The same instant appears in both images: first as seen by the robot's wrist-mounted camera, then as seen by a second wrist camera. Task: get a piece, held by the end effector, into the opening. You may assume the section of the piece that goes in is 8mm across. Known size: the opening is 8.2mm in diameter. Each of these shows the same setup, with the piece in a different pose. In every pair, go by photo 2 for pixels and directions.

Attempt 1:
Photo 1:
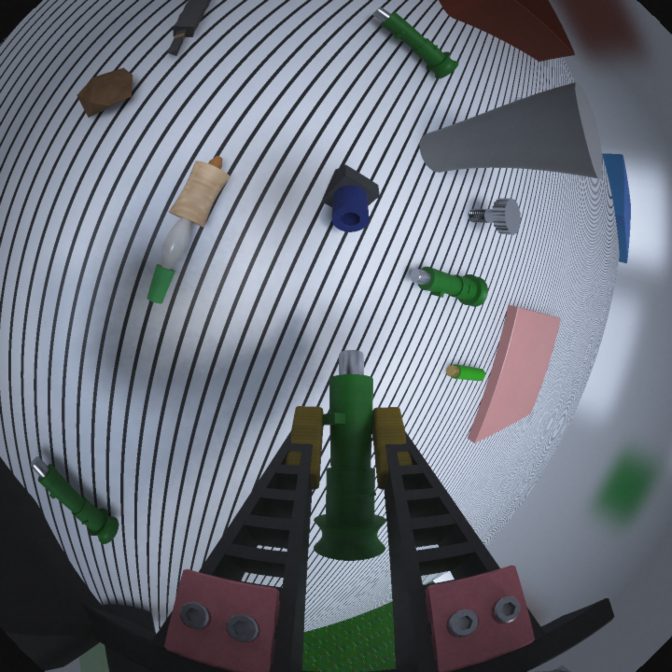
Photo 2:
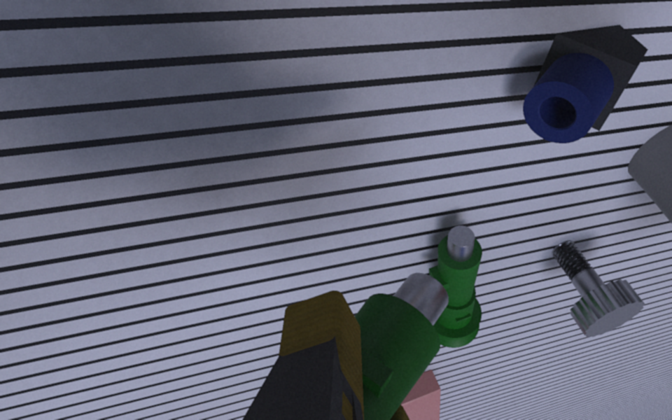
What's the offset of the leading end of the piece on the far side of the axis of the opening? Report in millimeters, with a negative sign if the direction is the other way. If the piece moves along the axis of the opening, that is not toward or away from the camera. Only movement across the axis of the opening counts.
0.0
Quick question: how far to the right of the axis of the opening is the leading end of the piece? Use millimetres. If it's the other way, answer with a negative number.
0.0
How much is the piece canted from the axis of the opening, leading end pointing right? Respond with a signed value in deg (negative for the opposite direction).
0
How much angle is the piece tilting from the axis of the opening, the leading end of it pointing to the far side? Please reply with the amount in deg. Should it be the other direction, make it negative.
0
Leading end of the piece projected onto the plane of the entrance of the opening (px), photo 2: (556, 113)
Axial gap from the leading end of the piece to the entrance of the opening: 60.2 mm

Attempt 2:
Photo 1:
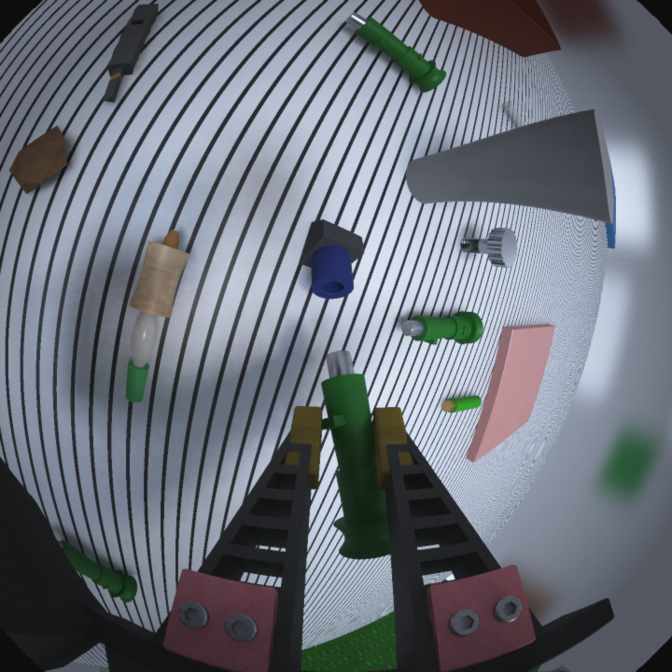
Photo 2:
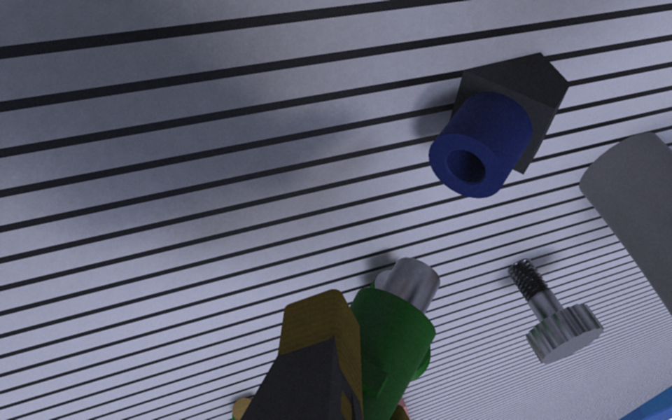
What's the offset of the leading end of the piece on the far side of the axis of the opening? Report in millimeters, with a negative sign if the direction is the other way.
-3.5
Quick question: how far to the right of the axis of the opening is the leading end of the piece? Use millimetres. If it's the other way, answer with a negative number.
3.7
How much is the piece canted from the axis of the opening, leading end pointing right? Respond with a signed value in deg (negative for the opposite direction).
-4
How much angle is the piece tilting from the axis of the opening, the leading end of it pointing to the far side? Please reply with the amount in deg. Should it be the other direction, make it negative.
-5
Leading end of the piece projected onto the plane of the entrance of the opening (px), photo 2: (488, 167)
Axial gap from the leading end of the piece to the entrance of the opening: 28.1 mm

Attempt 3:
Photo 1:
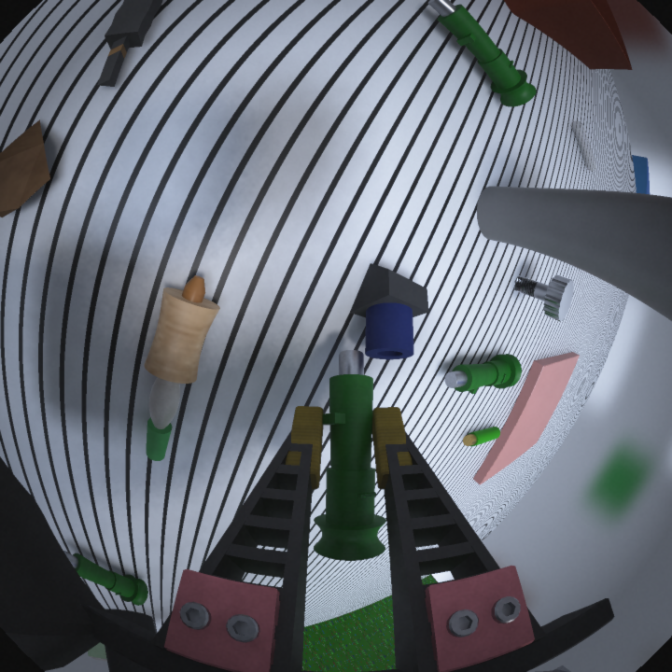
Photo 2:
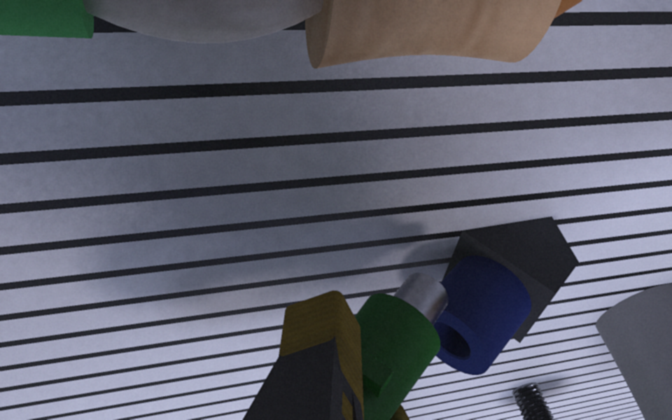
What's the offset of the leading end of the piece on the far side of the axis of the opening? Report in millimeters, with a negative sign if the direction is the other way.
-9.3
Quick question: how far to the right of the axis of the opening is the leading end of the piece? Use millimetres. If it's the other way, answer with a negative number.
-8.3
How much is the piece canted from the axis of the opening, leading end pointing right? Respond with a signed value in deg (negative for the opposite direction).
-5
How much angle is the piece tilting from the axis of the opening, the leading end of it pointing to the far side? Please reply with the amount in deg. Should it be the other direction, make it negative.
2
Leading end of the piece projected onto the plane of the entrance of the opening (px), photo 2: (429, 287)
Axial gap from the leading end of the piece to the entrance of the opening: 0.5 mm

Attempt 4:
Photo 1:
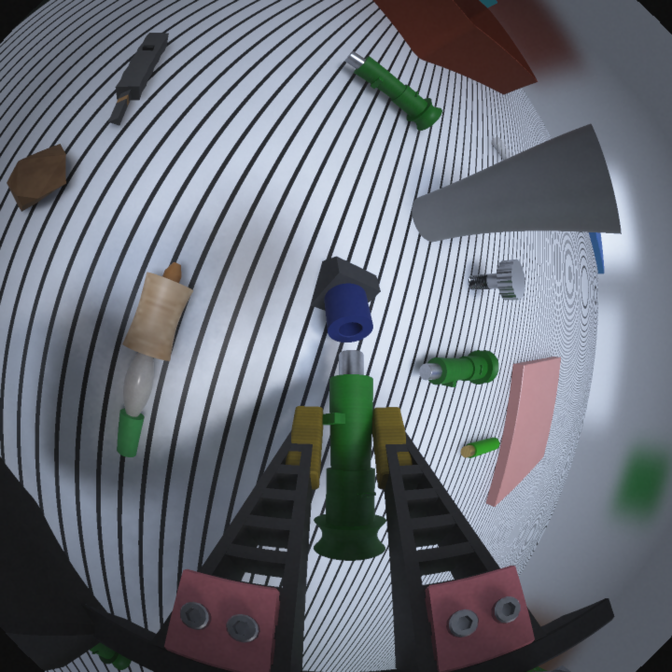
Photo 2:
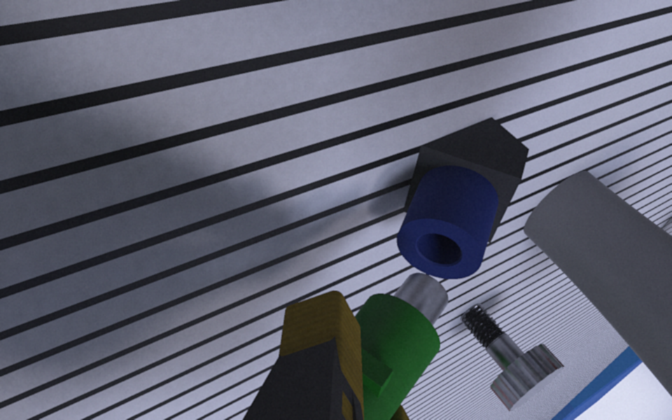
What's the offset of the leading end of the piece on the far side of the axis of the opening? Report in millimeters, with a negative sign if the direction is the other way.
-1.9
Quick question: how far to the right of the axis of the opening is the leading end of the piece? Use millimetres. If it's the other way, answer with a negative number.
0.6
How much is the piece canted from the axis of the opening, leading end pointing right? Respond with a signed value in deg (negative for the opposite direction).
14
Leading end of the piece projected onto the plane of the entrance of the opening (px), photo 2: (443, 245)
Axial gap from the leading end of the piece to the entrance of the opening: 10.4 mm

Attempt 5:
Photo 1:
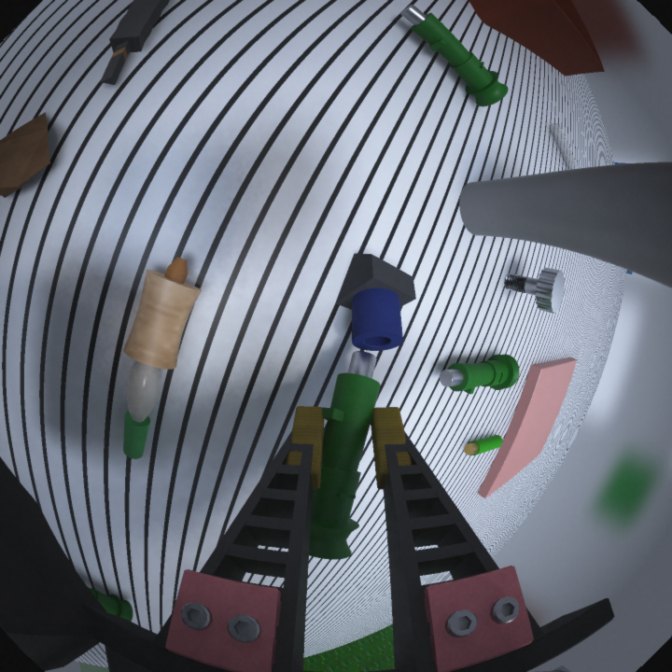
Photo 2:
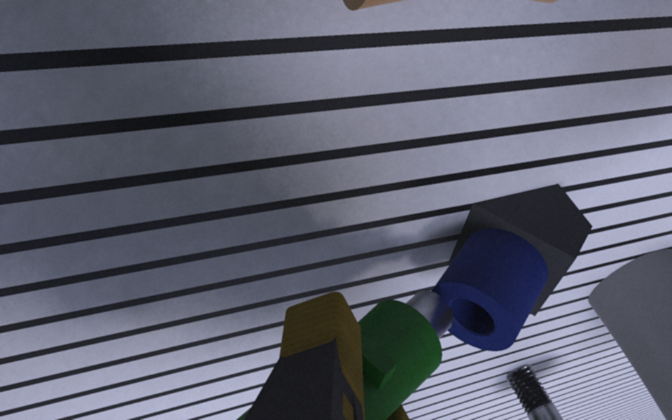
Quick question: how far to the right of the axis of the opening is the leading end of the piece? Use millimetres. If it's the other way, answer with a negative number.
-5.8
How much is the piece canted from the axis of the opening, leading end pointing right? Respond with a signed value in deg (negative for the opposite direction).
8
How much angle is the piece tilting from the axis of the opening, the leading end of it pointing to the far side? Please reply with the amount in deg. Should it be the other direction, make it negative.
10
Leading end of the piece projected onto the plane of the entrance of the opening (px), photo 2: (441, 298)
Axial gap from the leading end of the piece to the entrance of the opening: 3.0 mm

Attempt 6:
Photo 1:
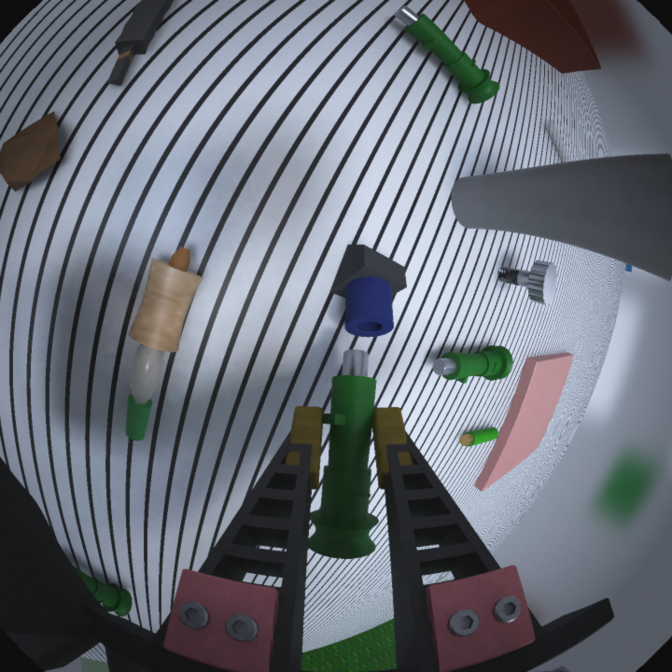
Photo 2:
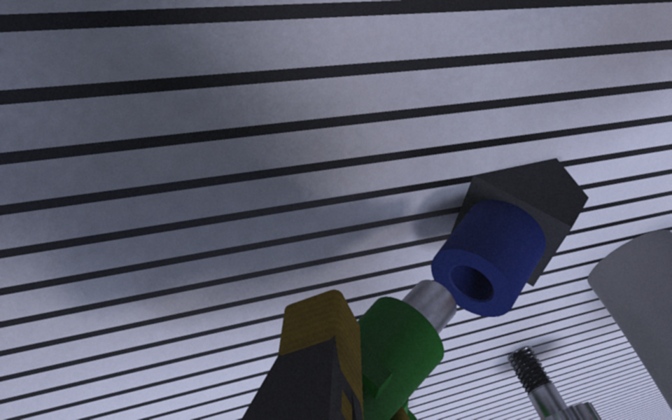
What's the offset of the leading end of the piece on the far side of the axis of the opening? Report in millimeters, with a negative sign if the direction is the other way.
-3.0
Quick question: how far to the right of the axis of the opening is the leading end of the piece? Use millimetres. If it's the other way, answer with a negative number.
-3.3
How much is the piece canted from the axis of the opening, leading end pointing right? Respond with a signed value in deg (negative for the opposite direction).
5
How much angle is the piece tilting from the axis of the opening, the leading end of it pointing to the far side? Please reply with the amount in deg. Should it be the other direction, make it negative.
0
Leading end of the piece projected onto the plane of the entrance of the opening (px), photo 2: (460, 264)
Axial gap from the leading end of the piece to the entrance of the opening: 8.5 mm
